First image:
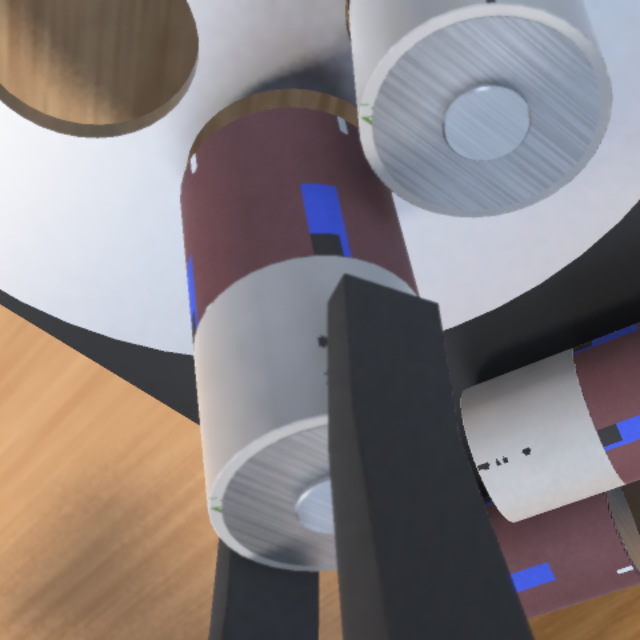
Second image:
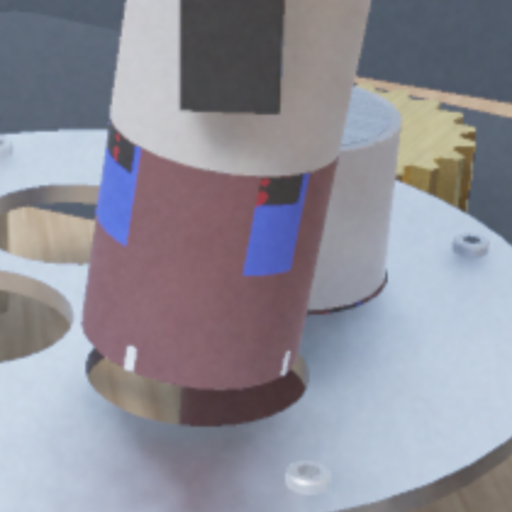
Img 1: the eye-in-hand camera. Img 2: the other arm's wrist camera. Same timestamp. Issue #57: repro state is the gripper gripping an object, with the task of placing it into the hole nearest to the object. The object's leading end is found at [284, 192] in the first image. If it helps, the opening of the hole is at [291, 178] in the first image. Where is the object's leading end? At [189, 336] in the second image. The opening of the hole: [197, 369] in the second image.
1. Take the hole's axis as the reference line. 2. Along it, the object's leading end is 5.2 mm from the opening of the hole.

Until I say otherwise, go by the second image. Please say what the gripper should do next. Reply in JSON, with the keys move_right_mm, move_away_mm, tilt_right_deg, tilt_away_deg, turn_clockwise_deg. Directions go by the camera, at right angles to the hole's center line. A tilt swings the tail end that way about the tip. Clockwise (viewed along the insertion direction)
{"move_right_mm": 1.5, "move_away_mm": -0.7, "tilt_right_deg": -6, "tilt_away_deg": -1, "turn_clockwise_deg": 0}
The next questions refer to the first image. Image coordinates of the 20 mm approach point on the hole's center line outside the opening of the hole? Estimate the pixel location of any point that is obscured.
[293, 259]
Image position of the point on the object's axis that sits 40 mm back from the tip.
[317, 377]
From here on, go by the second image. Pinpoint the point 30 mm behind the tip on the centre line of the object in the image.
[221, 151]
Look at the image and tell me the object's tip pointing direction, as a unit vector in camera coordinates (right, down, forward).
[-0.14, 0.86, 0.49]
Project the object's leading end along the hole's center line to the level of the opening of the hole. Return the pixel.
[187, 366]
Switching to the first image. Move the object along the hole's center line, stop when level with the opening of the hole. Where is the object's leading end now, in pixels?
[283, 173]
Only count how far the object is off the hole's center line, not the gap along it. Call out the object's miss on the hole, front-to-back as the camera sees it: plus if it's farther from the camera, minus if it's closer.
-1 mm
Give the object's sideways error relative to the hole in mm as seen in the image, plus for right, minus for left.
-1 mm
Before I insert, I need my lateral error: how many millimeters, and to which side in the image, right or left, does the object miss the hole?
1 mm, left
